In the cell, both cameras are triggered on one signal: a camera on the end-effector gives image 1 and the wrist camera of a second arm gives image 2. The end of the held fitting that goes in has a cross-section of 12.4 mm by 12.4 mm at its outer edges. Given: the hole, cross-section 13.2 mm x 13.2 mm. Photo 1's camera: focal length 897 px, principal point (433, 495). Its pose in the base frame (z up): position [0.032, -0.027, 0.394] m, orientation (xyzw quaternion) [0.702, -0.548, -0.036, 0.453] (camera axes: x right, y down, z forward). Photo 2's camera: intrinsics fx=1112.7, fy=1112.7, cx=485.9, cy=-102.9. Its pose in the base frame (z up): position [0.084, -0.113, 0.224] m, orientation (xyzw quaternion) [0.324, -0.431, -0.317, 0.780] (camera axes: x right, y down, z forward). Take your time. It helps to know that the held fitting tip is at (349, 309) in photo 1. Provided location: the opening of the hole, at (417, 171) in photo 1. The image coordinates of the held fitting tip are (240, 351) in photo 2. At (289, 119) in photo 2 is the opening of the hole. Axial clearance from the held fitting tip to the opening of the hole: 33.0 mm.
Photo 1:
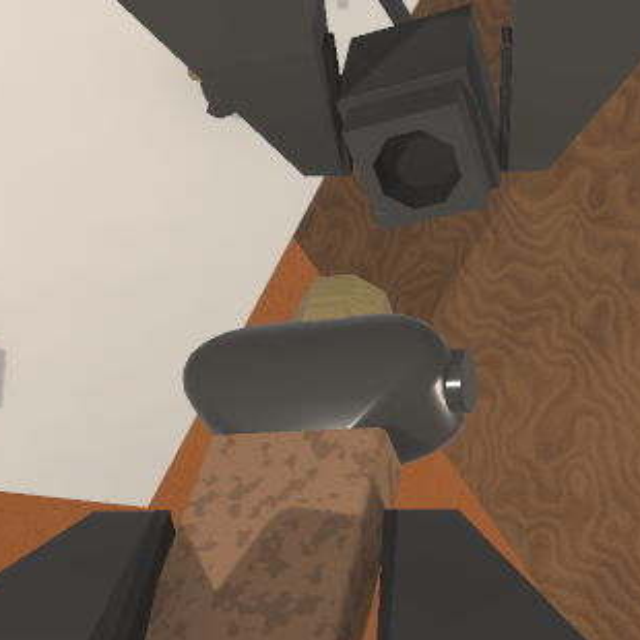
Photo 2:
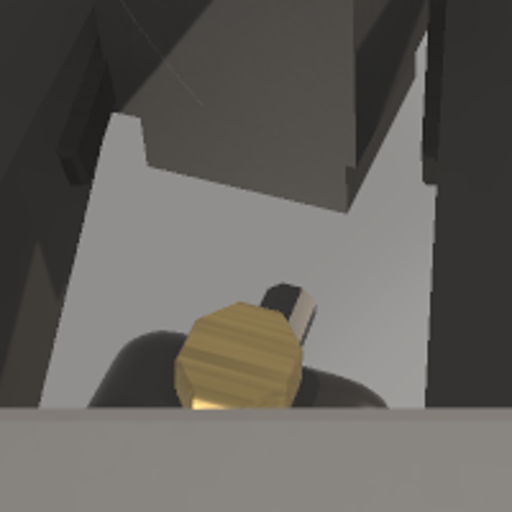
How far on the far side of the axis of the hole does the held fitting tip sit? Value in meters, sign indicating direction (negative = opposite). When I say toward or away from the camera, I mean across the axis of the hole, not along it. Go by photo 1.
0.0013
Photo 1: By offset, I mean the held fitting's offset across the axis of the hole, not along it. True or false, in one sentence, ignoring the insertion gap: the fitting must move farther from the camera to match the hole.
False, it must not move farther from the camera.
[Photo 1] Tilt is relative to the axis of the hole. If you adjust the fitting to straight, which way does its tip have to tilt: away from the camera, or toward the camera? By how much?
Away from the camera, 2 degrees
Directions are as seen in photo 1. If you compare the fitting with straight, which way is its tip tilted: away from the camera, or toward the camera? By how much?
Toward the camera, 2 degrees
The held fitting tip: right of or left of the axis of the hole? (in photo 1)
Left
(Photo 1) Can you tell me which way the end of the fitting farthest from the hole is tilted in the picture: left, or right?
Left
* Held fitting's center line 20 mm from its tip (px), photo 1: (316, 419)
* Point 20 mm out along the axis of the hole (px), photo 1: (406, 250)
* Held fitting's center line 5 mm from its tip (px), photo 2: (239, 380)
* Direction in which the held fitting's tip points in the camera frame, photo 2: [0.13, -0.84, -0.53]
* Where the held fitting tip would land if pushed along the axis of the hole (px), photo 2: (215, 118)
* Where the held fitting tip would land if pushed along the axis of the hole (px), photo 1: (375, 170)
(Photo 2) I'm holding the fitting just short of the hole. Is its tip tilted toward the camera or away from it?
Toward the camera.
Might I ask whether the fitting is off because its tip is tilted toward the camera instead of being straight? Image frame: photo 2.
Yes
